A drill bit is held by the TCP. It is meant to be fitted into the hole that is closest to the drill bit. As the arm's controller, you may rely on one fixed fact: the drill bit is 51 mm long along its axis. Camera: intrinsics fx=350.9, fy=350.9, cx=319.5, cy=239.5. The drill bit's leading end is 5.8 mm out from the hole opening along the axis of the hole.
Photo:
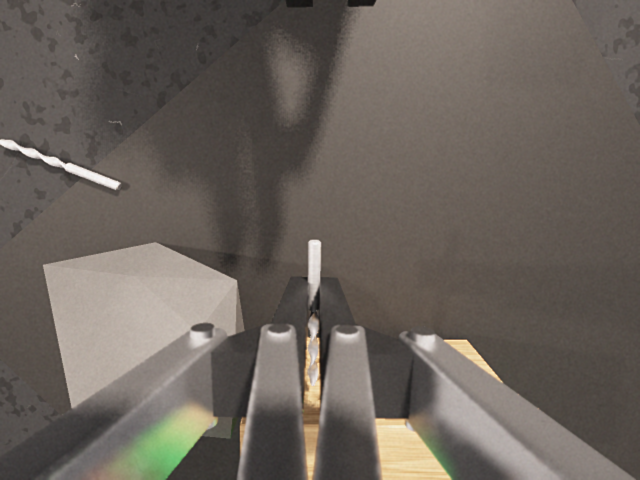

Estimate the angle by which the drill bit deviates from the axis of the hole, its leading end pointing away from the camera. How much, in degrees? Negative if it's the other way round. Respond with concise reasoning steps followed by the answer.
Leading end at [312, 382]
50 mm back along its center line: [314, 244]
If it were straight, that would be at [315, 241]
The difference has a component of 2.5 px nearer to the camera
At about 0.72 px/mm, that's 2.5 / 0.72 = 3.5 mm
Its back end leans asin(3.5 / 50) = 4° that way, so its leading end points further from the camera
Final answer: +4
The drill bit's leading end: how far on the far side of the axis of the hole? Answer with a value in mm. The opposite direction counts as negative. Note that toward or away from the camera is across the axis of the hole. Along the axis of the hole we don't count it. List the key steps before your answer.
Leading end at [312, 382], hole at [313, 396]
Gap along the axis ≈ 5.8 mm
Pushed straight in, it lands at [312, 397]
Its miss has a component of 0.4 px nearer to the camera
Scale that way ≈ 1.86 px/mm
Offset = 0.4 / 1.86 = 0.2 mm
Final answer: -0.2
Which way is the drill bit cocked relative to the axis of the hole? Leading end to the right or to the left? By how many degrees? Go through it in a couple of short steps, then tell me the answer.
Leading end at [312, 382]
50 mm back along its center line: [314, 244]
If it were straight, that would be at [315, 241]
The difference has a component of 0.4 px to the left
At about 3.21 px/mm, that's 0.4 / 3.21 = 0.1 mm
Its back end leans asin(0.1 / 50) = 0° that way
Final answer: 0 deg
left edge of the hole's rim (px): [306, 396]
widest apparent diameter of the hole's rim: 14 px
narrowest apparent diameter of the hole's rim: 9 px
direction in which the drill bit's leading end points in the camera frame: [-0.02, 0.96, 0.28]
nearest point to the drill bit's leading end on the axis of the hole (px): [314, 382]
